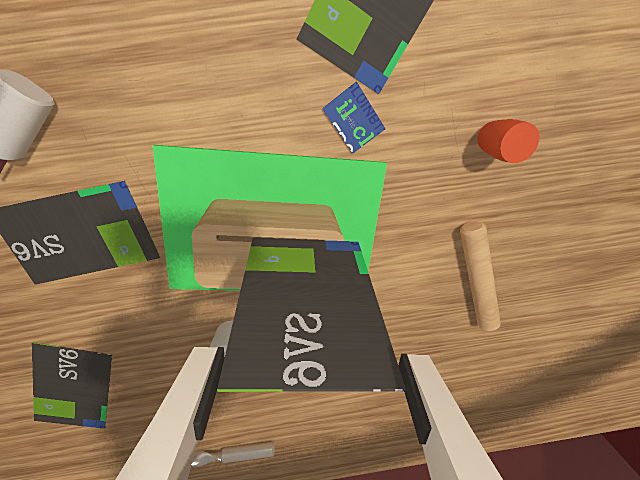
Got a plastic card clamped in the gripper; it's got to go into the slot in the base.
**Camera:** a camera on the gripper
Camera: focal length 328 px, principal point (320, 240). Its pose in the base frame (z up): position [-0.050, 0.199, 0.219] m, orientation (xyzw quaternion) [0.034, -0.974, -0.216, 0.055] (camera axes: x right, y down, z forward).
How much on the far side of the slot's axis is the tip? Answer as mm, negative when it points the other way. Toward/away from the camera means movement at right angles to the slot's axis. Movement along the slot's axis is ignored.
-3.2
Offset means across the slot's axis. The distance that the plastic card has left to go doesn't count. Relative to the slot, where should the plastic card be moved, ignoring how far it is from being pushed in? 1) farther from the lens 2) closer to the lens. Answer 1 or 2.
1
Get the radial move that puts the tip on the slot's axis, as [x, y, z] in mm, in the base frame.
[18.0, 4.4, 0.0]
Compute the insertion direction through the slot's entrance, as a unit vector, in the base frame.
[0.00, 0.00, -1.00]
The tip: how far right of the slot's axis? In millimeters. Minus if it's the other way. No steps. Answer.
+18.2
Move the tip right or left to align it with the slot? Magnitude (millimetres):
left, 18.2 mm
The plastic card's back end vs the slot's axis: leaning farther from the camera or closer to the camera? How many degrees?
farther, 5°
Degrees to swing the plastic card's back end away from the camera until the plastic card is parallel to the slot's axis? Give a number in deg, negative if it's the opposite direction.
-5
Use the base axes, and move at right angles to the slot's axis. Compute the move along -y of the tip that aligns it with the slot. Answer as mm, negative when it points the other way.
-4.4
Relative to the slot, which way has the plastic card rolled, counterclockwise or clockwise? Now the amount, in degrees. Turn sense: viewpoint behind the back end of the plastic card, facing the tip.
counterclockwise, 1°
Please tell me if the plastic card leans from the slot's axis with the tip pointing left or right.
right
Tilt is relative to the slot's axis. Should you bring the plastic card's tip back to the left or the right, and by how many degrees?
The left, 2°
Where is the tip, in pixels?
(306, 240)
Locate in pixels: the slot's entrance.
(271, 240)
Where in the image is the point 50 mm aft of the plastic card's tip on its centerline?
(309, 305)
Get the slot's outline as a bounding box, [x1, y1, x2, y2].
[216, 235, 324, 245]
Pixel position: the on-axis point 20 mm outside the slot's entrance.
(269, 258)
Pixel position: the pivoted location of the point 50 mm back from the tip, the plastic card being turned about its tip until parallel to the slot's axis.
(313, 296)
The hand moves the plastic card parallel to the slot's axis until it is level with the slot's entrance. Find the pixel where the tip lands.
(305, 234)
